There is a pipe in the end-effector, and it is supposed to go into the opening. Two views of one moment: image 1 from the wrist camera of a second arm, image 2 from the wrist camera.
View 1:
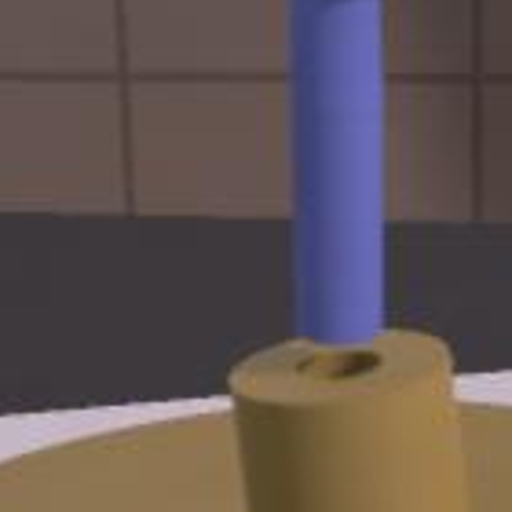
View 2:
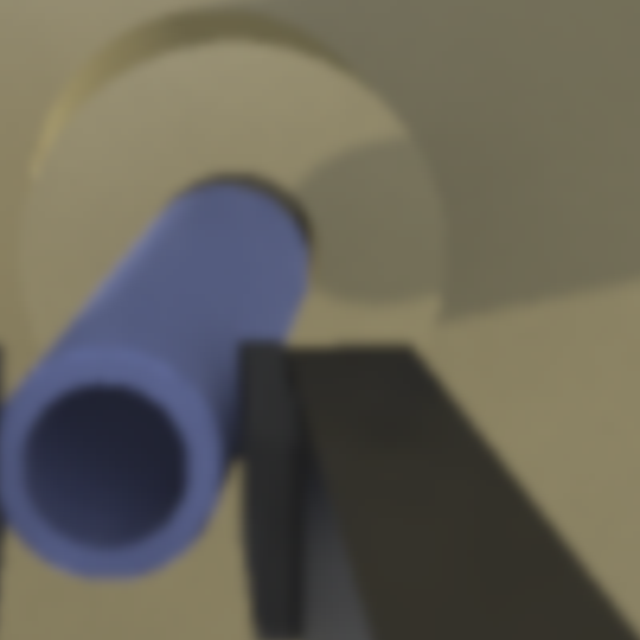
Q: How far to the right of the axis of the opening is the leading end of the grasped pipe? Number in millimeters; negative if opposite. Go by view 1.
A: 1
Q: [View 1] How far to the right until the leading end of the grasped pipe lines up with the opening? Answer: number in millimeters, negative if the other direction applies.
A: -1
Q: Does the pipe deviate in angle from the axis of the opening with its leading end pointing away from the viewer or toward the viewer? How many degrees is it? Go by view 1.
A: 5° away
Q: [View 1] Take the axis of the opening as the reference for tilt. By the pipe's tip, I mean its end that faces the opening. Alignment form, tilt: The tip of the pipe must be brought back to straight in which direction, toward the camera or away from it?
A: The tip must be brought back 5° toward the camera.
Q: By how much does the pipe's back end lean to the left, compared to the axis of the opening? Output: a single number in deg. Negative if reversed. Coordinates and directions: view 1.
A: -6
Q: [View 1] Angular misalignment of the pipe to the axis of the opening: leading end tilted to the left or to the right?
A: left
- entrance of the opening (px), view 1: (338,365)
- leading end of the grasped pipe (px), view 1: (339,329)
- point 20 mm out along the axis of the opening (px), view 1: (315,178)
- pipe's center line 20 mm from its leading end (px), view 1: (336,142)
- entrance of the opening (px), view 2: (233,255)
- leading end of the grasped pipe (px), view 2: (224,269)
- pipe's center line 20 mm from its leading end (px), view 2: (182,338)
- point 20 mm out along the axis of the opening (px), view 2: (249,316)
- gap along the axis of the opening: 4 mm
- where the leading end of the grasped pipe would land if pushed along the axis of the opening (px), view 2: (221,258)
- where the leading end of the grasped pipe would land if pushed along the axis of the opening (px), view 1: (344,365)
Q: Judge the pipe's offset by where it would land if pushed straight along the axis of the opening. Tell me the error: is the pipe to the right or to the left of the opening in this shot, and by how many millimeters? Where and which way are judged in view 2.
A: To the left, 1 millimeter
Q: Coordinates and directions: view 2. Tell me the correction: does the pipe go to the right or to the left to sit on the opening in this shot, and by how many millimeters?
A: To the right, 1 millimeter
